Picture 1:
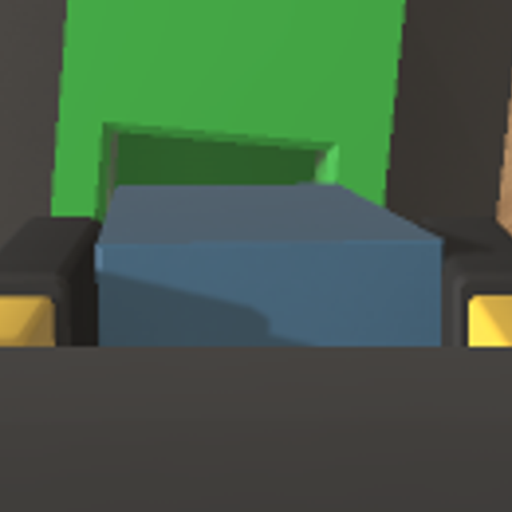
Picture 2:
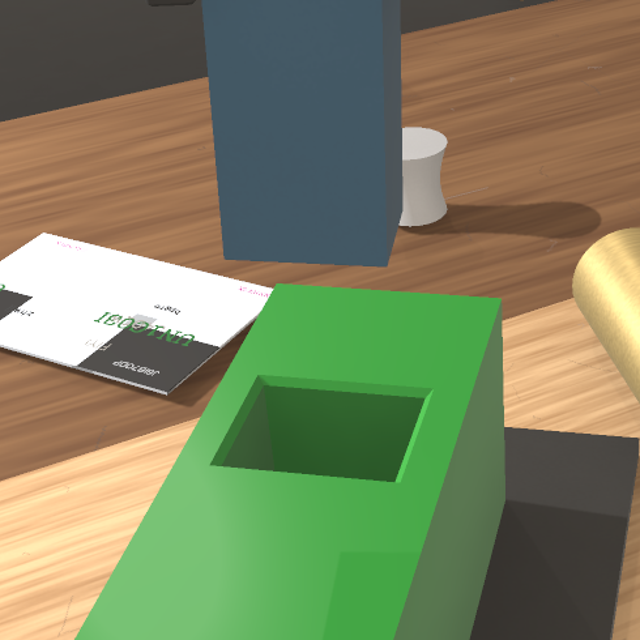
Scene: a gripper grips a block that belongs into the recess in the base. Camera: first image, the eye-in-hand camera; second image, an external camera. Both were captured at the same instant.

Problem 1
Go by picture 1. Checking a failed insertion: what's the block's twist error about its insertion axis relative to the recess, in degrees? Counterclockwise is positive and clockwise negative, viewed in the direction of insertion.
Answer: 6°
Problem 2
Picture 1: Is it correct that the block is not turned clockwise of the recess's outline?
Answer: Yes
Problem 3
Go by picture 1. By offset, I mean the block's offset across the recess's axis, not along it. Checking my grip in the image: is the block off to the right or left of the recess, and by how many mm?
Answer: Right, 2 mm
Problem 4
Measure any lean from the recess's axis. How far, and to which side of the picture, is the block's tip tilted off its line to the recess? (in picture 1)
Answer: 2° to the left
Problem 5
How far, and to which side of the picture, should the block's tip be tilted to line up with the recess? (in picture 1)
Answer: 2° to the right
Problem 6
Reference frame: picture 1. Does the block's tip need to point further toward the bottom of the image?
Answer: No
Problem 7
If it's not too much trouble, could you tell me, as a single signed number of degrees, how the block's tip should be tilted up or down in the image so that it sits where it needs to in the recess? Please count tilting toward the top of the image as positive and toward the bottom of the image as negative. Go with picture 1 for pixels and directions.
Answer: +2°
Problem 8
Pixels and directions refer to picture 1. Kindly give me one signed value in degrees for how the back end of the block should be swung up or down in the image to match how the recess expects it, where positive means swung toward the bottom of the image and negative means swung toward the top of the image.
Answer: +2°
